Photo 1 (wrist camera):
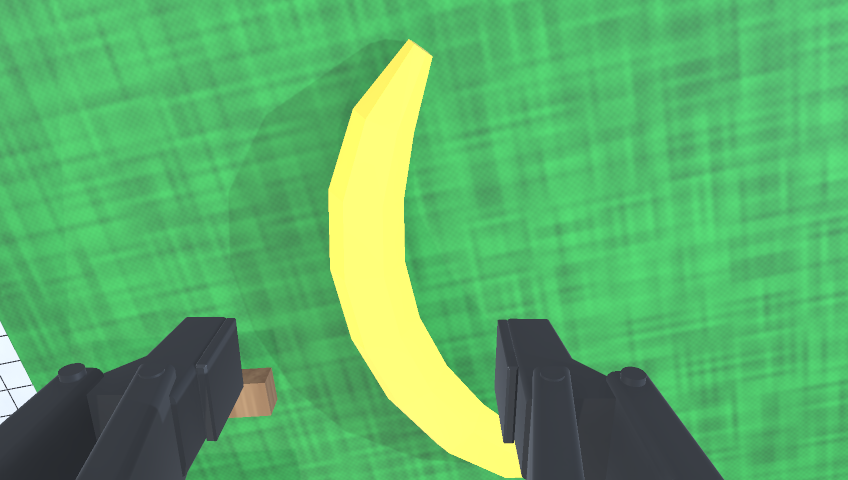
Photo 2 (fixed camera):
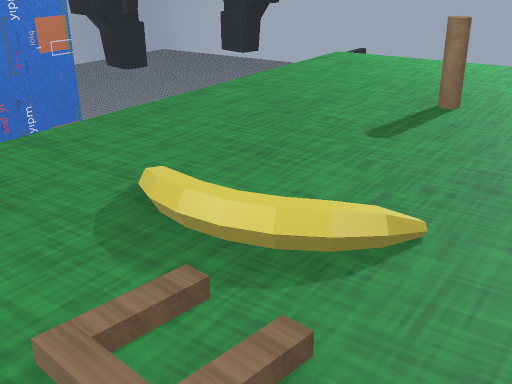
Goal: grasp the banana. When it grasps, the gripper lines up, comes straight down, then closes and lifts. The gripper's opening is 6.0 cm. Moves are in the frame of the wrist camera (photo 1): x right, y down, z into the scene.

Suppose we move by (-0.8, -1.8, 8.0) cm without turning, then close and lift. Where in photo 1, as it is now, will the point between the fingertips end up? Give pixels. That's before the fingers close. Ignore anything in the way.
(364, 264)

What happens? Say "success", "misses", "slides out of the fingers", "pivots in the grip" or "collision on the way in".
success

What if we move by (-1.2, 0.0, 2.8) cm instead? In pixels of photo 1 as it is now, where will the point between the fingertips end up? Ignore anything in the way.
(334, 334)

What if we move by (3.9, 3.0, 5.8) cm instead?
(501, 413)
